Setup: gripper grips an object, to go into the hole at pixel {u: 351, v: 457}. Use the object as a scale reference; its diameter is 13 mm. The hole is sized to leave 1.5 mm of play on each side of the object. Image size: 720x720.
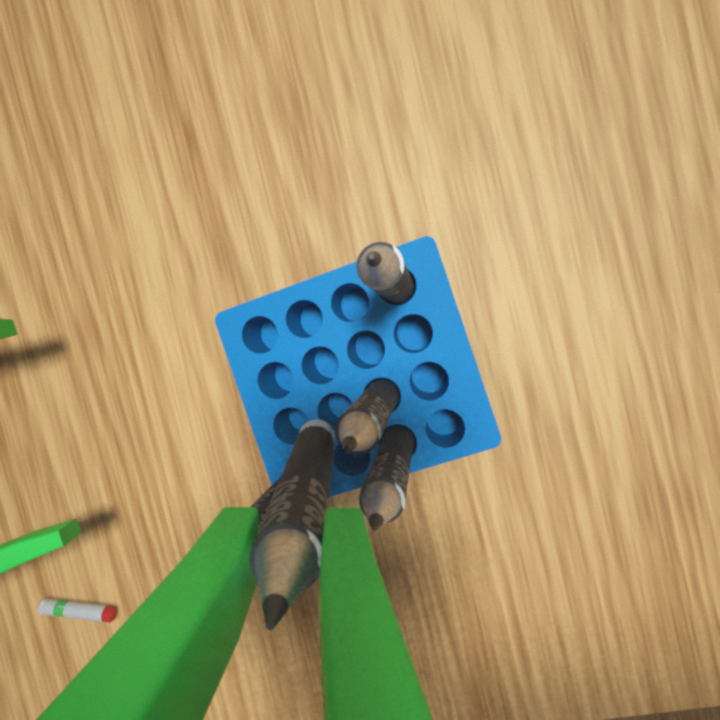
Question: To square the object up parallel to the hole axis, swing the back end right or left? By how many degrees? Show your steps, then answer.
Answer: Leading end at x=316, y=436
50 mm back along its center line: x=306, y=479
If it were straight, that would be at x=275, y=477
The difference has a component of 30.6 px right
At about 3.68 px/mm, that's 30.6 / 3.68 = 8.3 mm
Its back end leans asin(8.3 / 50) = 10° that way, so its leading end points left
Answer: Left, 10 deg
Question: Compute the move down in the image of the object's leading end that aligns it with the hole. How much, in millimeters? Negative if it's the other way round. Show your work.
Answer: Leading end at x=316, y=436, hole at x=351, y=457
Gap along the axis ≈ 30.4 mm
Pushed straight in, it lands at x=332, y=421
Its miss has a component of 35.6 px up in the image
Scale that way ≈ 2.35 px/mm
Offset = 35.6 / 2.35 = 15.1 mm
Answer: 15.1
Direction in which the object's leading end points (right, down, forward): [-0.03, -0.08, 1.00]
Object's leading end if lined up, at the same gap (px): x=338, y=478
